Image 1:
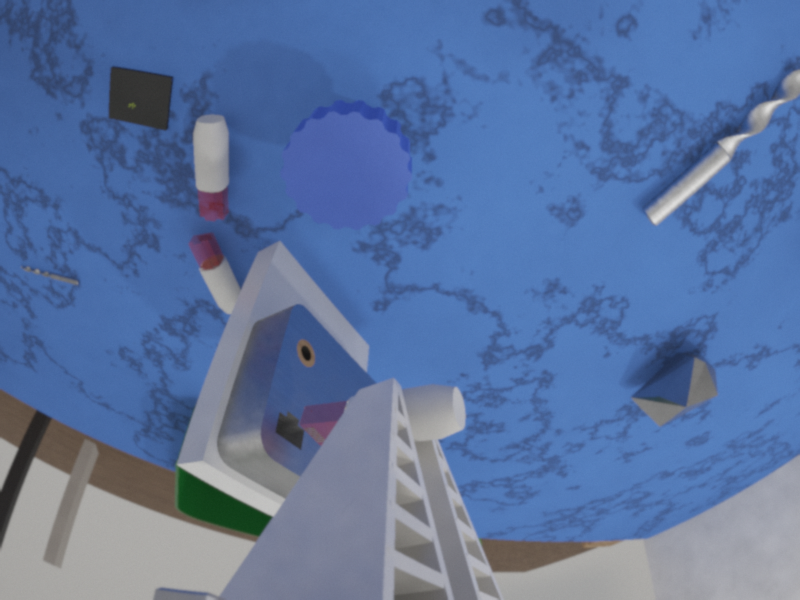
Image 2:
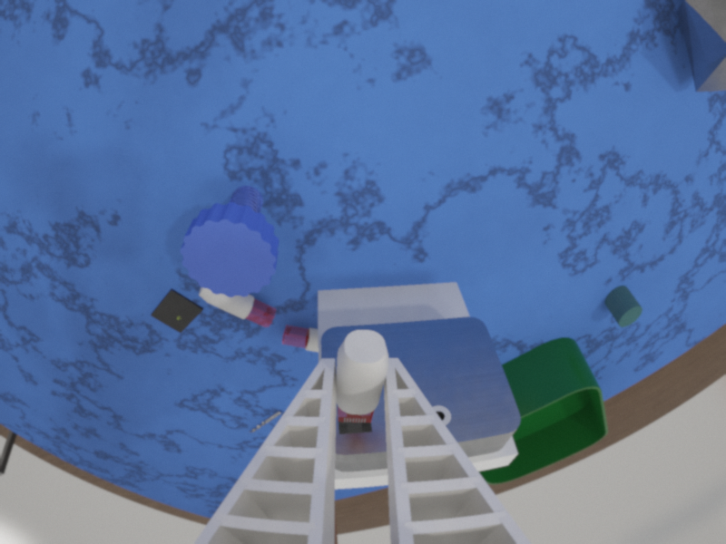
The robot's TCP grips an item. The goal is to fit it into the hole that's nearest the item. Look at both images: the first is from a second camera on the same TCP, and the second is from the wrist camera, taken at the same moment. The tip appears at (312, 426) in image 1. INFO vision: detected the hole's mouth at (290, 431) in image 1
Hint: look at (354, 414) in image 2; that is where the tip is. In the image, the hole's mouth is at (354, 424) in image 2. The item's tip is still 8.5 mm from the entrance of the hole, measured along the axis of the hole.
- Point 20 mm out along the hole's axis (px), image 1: (343, 418)
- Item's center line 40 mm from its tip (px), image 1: (440, 410)
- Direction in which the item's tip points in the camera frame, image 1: [-0.92, 0.23, 0.31]
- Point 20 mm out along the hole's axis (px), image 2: (353, 398)
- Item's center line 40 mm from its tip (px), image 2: (363, 356)
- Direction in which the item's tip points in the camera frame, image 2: [-0.10, 0.71, 0.69]
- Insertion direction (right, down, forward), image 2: [-0.02, 0.77, 0.64]
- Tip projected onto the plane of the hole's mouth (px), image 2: (354, 424)
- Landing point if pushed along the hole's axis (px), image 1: (290, 431)

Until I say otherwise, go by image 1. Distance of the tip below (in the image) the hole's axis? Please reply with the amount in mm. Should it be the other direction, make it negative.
-0.1

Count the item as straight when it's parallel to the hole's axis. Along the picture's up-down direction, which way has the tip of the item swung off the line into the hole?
Upward

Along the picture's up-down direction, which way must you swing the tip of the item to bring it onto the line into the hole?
Downward

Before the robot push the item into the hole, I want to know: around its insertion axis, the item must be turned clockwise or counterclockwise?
Counterclockwise

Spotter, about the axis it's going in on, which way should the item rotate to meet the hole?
Counterclockwise

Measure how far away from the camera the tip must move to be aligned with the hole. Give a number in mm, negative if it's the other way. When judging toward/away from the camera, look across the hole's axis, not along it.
-0.1
